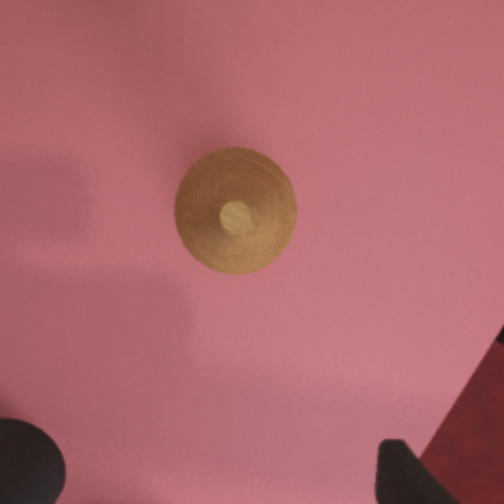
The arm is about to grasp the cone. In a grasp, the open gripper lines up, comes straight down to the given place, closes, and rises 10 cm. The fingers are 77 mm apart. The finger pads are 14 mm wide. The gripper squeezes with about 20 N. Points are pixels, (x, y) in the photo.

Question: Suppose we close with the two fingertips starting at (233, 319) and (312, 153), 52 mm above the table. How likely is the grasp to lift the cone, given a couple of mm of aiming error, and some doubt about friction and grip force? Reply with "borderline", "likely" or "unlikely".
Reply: unlikely
